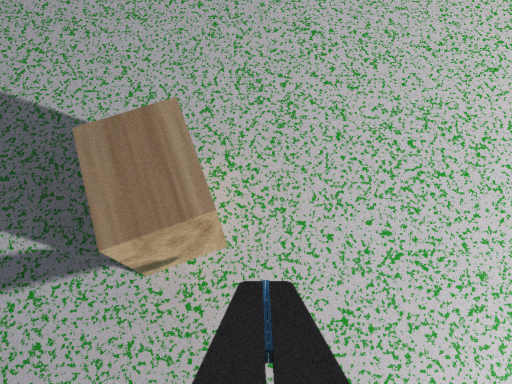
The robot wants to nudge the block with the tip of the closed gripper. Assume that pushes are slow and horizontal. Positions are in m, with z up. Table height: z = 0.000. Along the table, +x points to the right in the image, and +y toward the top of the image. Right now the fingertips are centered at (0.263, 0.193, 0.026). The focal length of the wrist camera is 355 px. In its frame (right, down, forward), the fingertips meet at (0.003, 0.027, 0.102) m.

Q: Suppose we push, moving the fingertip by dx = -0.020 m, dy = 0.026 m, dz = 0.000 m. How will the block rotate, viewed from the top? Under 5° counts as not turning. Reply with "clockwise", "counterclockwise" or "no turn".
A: counterclockwise
